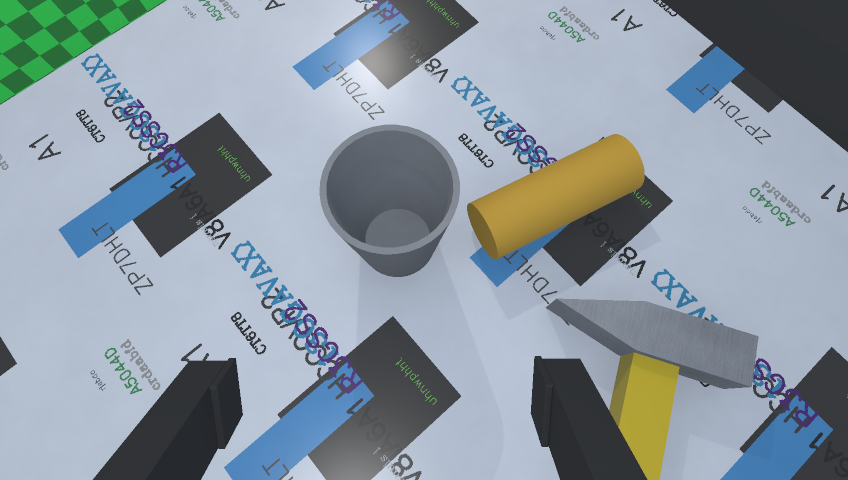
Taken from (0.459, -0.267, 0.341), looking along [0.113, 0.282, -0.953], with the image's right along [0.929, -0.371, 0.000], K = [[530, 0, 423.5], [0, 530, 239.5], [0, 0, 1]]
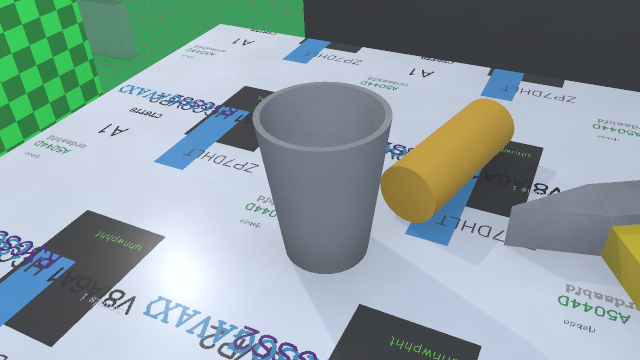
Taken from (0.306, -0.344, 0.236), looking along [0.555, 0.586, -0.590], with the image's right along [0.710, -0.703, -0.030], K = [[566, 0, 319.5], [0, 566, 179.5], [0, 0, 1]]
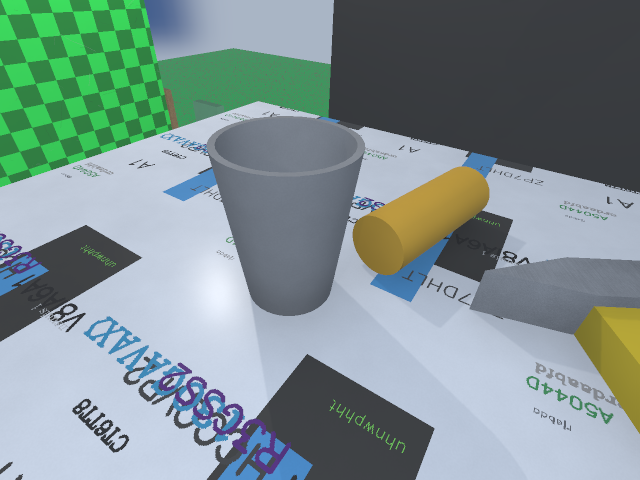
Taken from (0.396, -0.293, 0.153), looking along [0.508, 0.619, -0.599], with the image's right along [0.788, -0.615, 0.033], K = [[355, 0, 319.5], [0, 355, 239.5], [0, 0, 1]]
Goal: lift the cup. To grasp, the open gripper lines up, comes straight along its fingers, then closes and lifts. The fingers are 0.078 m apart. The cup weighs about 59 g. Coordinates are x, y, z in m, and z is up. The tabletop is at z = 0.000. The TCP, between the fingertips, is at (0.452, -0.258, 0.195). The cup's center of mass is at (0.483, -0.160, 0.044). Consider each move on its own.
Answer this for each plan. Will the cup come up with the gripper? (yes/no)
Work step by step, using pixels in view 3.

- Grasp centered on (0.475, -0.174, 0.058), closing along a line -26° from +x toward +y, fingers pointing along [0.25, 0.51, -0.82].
Open fingertips: (207, 228) and (369, 214)
Their height above the table: 0.058 m
Way in: clear.
The fingers overlap it by 0.039 m from their tips.
Width at the pads: 0.061 m
Once gripped, the pads press on it about 10° from head-on.
Weight: about 59 g
Center of mass: (289, 226)
The pads can hold that.
Answer: yes

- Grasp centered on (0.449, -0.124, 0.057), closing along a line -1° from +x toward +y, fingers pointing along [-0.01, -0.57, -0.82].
Open fingertips: (119, 218) and (262, 176)
Their height above the table: 0.057 m
Way in: a finger hits the cup at (264, 162).
Answer: no

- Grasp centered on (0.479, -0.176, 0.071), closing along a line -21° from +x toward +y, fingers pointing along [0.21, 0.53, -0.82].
Open fingertips: (212, 206) and (377, 186)
Their height above the table: 0.071 m
Way in: clear.
The fingers overlap it by 0.027 m from their tips.
Width at the pads: 0.063 m
Once gripped, the pads press on it about 20° from head-on.
Weight: about 59 g
Center of mass: (289, 226)
The pads can hold that.
Answer: yes

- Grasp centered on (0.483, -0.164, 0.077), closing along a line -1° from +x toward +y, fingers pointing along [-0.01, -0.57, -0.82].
Open fingertips: (215, 196) and (353, 155)
Their height above the table: 0.077 m
Way in: clear.
The fingers overlap it by 0.024 m from their tips.
Width at the pads: 0.070 m
Once gripped, the pads press on it head-on.
Weight: about 59 g
Center of mass: (289, 226)
The pads can hold that.
Answer: yes

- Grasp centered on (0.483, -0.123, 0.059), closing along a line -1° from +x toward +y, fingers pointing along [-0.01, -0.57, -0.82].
Open fingertips: (186, 193) and (307, 159)
Their height above the table: 0.059 m
Way in: clear.
The fingers overlap it by 0.006 m from their tips.
They only catch its edge, so the first finger pushes it aside.
Answer: no

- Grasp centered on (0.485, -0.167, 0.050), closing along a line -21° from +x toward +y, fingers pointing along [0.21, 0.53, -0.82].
Open fingertips: (221, 232) and (367, 212)
Their height above the table: 0.050 m
Way in: clear.
The fingers overlap it by 0.051 m from their tips.
Width at the pads: 0.063 m
Once gripped, the pads press on it about 10° from head-on.
Weight: about 59 g
Center of mass: (289, 226)
The pads can hold that.
Answer: yes
